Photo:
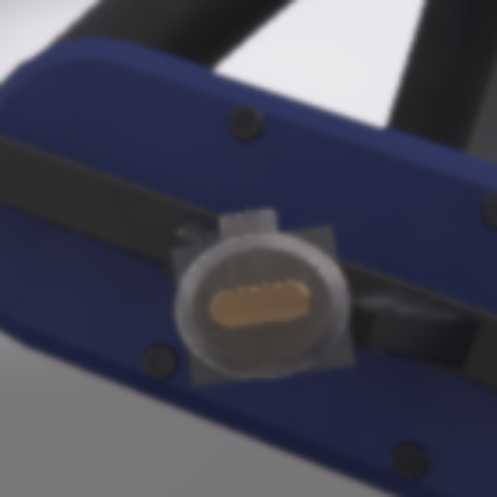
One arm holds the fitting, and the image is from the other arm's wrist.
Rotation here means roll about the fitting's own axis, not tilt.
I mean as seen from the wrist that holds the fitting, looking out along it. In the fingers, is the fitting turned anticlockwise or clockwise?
clockwise
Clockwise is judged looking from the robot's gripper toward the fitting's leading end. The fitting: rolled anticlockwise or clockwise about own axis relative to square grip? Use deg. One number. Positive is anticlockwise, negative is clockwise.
-29
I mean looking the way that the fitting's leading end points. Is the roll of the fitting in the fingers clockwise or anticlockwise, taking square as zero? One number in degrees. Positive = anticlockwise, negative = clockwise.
-29
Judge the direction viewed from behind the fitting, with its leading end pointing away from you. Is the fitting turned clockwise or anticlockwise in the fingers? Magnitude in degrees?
clockwise, 29°
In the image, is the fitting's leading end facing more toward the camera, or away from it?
toward
